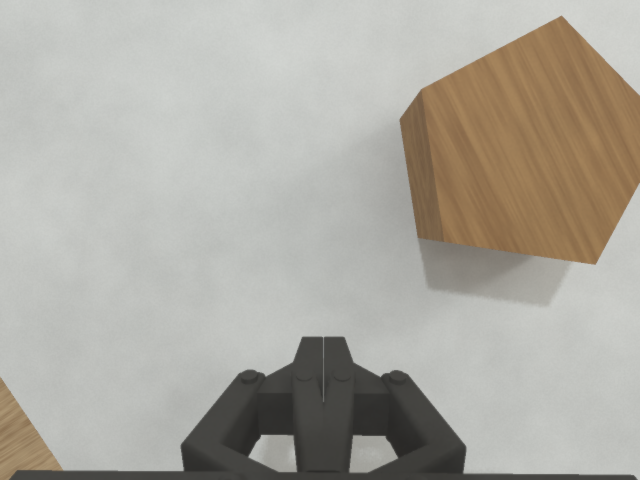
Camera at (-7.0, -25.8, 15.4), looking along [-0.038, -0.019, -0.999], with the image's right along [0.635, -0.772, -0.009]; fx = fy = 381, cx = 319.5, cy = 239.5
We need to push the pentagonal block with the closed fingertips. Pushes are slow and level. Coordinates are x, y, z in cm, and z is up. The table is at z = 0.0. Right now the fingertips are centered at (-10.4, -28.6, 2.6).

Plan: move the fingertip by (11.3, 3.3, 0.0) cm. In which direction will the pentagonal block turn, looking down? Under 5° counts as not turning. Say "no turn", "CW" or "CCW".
CW

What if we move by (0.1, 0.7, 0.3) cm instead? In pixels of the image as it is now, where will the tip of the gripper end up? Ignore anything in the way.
(308, 340)
